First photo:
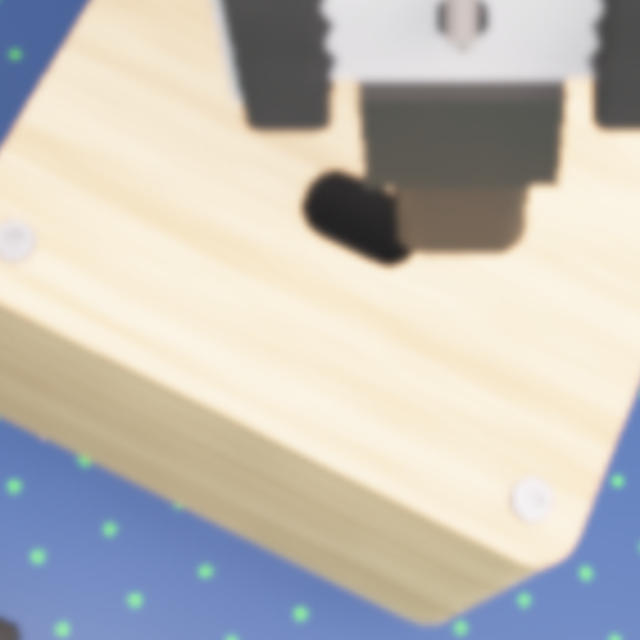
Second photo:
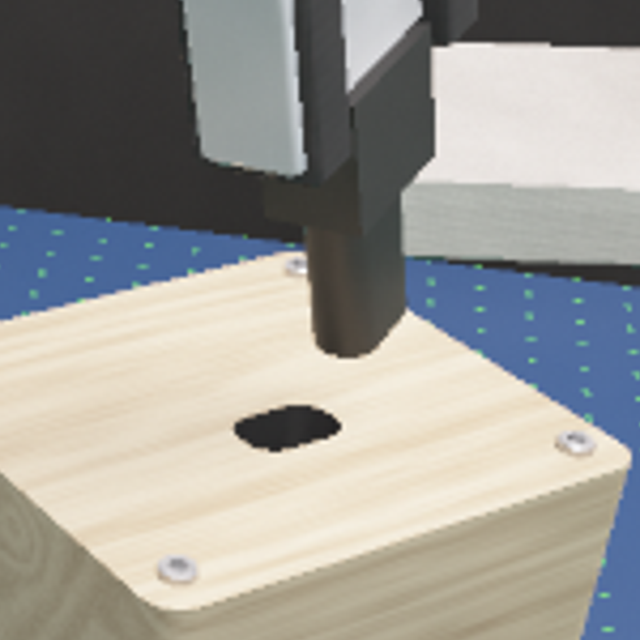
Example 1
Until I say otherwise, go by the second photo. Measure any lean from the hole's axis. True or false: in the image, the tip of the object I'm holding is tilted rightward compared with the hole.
True
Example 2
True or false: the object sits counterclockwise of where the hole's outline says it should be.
True.
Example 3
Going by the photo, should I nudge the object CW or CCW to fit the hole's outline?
Nudge it 23° CW.
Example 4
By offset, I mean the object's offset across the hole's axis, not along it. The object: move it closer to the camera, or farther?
Closer
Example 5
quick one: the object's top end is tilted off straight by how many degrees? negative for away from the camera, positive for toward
+10°
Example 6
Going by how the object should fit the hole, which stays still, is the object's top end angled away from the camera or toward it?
The top end is angled 10 degrees toward the camera.
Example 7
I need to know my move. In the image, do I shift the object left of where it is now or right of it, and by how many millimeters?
Left of it, 6 mm
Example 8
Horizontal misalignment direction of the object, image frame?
right
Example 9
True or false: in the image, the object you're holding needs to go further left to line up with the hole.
True
